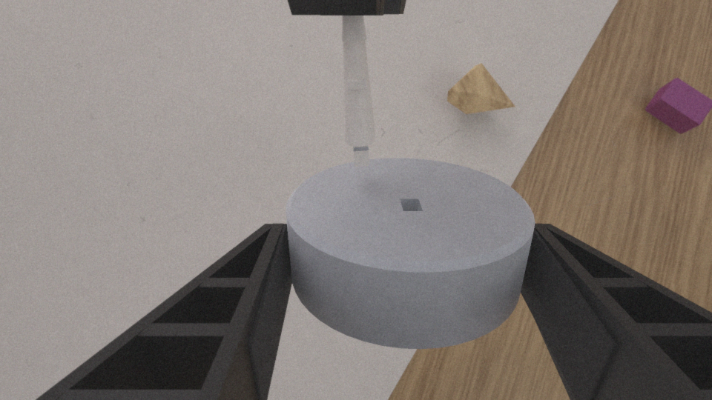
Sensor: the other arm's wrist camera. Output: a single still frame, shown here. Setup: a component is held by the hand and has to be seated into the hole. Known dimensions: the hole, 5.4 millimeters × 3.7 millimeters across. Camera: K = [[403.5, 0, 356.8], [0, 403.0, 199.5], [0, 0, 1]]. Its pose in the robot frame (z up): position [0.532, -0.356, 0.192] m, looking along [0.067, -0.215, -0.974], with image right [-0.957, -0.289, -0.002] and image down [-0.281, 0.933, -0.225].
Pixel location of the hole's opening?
(411, 204)
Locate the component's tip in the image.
(361, 163)
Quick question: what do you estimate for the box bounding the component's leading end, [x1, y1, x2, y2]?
[353, 159, 369, 167]
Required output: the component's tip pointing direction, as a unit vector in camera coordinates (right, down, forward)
[0.06, 0.91, 0.41]
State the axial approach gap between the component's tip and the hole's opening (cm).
0.5 cm
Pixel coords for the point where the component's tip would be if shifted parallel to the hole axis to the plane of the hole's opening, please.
(361, 184)
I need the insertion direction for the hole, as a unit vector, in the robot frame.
[-0.23, 0.75, -0.62]
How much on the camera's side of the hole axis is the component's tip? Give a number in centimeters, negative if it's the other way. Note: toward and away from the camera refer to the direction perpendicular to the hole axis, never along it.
-0.9
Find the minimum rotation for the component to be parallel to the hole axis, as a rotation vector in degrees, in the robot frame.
[-1, -2, -3]
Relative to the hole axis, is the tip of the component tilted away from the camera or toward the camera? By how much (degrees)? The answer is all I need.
Toward, 1°
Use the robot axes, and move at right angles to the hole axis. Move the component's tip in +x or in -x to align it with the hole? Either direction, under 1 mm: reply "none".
-x
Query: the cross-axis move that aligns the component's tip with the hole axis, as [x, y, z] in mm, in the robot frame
[-11.0, 3.1, 7.8]
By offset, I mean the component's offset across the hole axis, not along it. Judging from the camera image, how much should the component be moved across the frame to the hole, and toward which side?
10 mm toward the right
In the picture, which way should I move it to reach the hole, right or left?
right
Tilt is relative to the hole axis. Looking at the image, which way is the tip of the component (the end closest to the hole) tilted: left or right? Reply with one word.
right
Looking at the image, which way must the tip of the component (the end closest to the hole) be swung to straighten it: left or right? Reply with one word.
left
